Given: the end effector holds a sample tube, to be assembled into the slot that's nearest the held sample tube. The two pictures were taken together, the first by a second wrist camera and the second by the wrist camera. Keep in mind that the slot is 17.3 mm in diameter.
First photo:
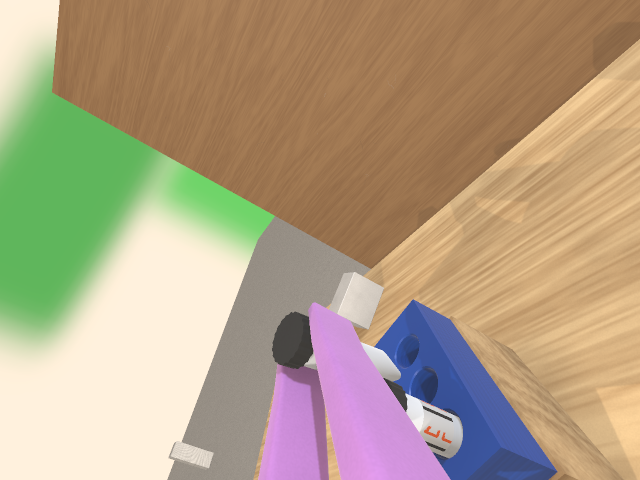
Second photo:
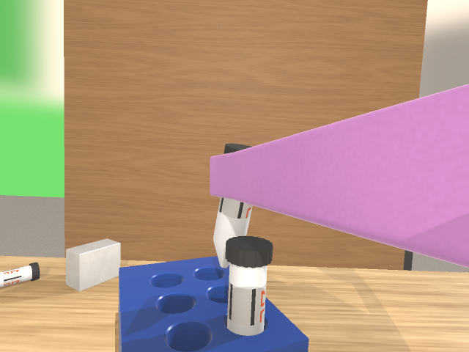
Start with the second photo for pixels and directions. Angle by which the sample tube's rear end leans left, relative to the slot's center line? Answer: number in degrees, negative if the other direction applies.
-8
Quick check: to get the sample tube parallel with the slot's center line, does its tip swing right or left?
right
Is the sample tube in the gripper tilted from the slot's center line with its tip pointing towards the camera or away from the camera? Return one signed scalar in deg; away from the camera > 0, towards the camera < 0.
11
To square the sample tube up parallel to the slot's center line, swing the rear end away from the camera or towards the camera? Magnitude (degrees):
away, 11 degrees
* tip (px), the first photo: (397, 375)
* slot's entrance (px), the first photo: (422, 386)
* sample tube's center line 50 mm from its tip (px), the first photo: (308, 344)
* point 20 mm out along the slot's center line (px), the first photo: (387, 370)
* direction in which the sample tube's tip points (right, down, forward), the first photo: [0.77, 0.41, 0.49]
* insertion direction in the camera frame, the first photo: [0.84, 0.47, 0.28]
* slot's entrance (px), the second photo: (224, 293)
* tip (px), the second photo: (223, 265)
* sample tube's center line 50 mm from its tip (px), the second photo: (242, 169)
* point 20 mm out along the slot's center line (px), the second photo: (225, 254)
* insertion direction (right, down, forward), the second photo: [-0.04, 1.00, 0.07]
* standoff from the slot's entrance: 14.0 mm
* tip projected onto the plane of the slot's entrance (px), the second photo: (222, 292)
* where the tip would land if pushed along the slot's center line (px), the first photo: (421, 386)
